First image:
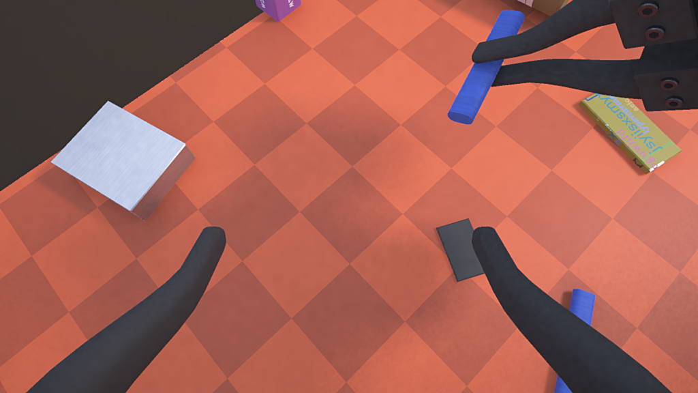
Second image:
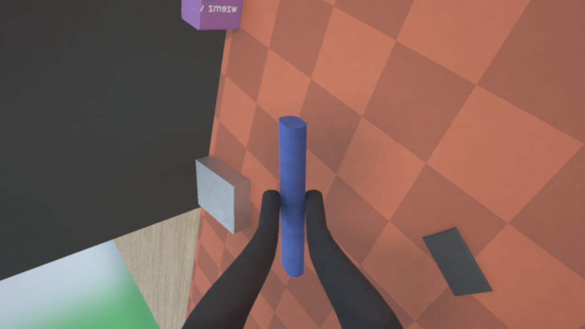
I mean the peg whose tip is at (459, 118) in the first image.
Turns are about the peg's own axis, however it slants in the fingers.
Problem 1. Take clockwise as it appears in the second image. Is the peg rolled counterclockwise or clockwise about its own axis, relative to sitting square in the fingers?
Counterclockwise
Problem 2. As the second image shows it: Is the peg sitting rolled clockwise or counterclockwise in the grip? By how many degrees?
Counterclockwise, 24 degrees
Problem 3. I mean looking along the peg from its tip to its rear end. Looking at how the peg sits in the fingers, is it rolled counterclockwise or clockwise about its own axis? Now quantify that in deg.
Clockwise, 24 degrees
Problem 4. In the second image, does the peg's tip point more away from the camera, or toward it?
Away
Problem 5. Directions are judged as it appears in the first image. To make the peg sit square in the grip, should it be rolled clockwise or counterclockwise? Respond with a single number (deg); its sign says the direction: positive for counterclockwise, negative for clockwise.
24
